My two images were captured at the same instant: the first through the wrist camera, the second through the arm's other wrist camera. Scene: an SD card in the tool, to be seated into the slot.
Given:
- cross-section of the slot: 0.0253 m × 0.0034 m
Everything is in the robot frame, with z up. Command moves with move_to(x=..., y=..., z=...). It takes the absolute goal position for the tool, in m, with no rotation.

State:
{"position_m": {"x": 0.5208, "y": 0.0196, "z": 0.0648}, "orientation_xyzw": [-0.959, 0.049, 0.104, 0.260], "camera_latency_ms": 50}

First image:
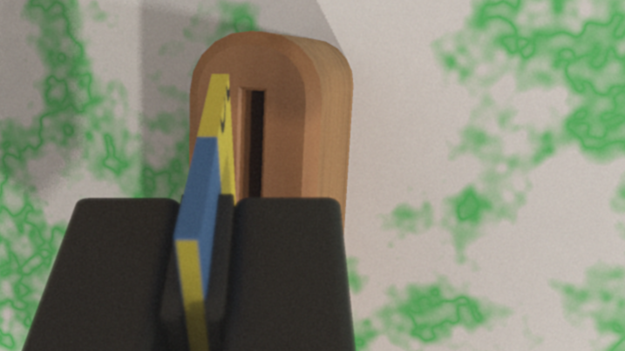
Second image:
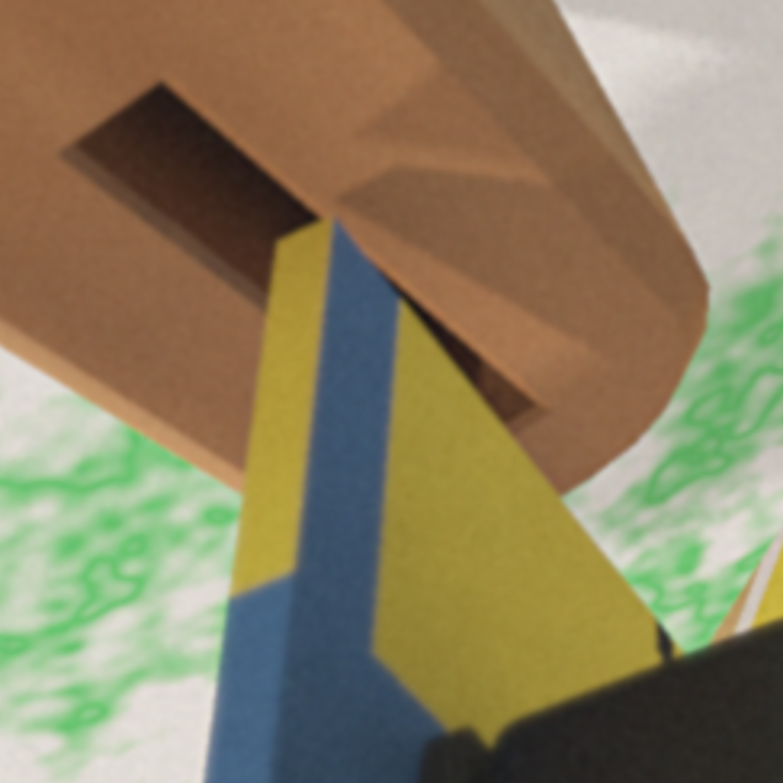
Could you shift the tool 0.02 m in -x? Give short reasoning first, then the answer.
Now at {"x": 0.5208, "y": 0.0196, "z": 0.0648}
Move by {"x": -0.0200, "y": 0.0000, "z": 0.0000}
x: 0.5208 - 0.0200 = 0.5008
y: 0.0196 + 0.0000 = 0.0196
z: 0.0648 + 0.0000 = 0.0648
Answer: move_to(x=0.5008, y=0.0196, z=0.0648)

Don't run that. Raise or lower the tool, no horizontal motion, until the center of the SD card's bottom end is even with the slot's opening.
move_to(x=0.5208, y=0.0196, z=0.0581)
